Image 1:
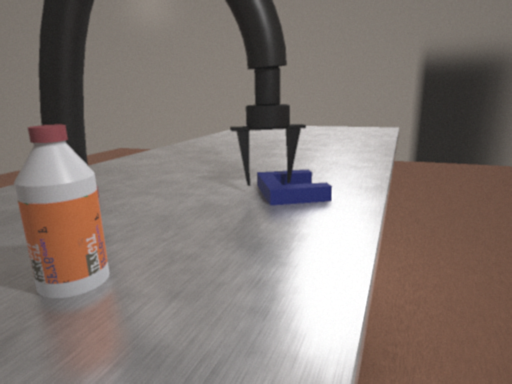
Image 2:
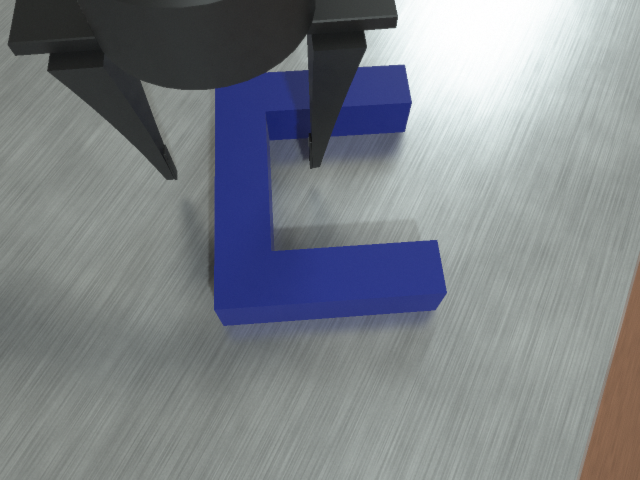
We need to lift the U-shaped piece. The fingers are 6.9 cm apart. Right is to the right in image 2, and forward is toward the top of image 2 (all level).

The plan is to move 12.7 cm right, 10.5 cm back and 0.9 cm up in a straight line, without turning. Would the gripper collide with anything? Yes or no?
Yes
